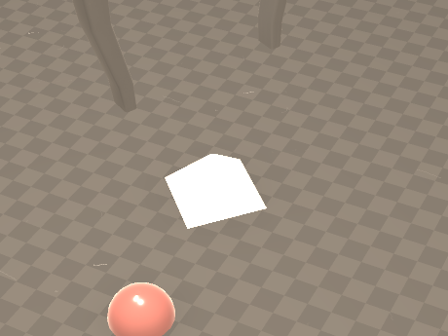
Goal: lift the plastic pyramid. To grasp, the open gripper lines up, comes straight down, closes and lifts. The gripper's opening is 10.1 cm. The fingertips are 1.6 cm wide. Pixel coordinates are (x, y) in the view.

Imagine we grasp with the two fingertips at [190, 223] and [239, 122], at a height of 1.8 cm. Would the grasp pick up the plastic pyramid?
No.
